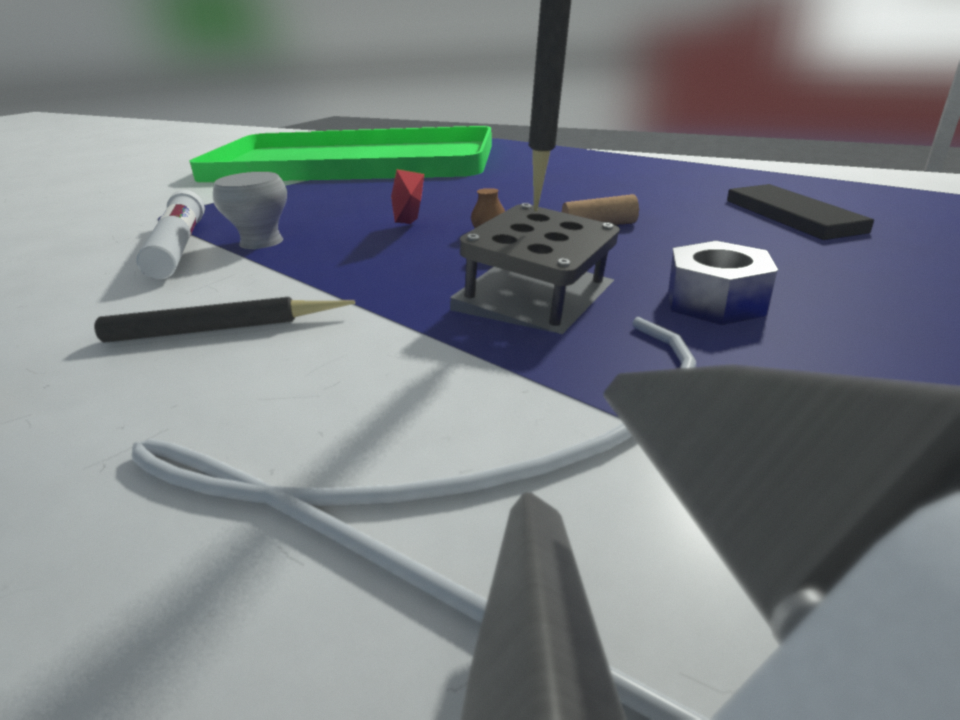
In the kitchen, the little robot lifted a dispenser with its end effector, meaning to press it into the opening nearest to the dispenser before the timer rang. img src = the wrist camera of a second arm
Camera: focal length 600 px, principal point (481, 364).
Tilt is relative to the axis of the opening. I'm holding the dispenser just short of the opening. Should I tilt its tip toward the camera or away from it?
Toward the camera.
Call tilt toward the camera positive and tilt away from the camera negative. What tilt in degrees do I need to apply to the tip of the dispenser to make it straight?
+1.5°
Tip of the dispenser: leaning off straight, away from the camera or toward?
Away
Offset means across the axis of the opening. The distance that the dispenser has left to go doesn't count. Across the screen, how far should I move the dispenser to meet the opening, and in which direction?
5.0 mm to the left
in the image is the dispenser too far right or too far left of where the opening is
too far right
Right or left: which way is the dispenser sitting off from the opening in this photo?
right
